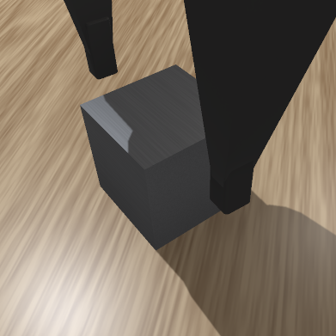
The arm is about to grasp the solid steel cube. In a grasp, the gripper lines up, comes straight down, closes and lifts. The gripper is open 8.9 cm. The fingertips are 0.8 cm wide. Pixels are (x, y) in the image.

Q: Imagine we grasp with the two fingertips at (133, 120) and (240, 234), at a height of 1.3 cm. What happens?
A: It's held firmly, and lifts cleanly.
